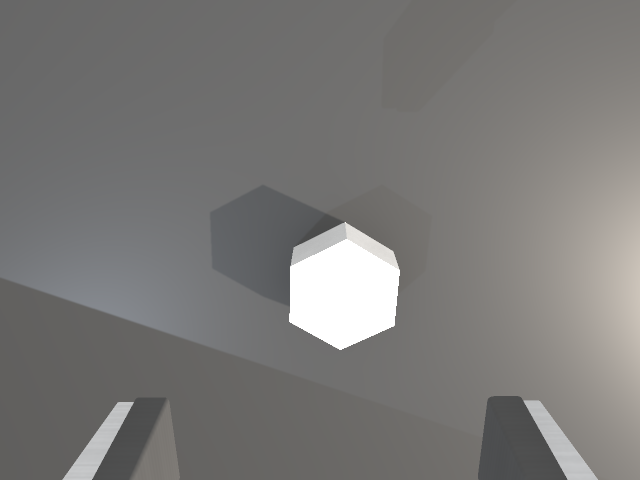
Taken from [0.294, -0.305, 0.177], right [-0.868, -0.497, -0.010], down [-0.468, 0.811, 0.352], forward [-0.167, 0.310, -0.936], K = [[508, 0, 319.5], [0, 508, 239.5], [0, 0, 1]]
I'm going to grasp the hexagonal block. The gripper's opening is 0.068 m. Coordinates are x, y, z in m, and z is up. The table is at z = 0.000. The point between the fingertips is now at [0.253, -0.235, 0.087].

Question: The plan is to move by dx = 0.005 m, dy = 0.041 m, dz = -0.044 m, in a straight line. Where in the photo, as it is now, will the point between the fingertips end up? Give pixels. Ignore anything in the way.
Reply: [251, 423]

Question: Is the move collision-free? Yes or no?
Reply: Yes
